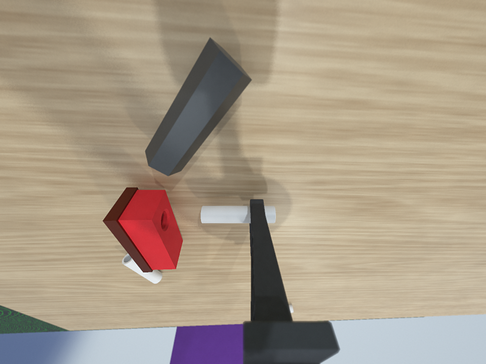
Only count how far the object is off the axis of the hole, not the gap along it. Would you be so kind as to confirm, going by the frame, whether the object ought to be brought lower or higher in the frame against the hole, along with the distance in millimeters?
Lower, 4.3 mm
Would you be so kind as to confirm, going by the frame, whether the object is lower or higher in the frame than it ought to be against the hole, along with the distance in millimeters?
Higher, 4.3 mm
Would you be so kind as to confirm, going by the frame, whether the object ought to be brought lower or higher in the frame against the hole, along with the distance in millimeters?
Lower, 4.3 mm
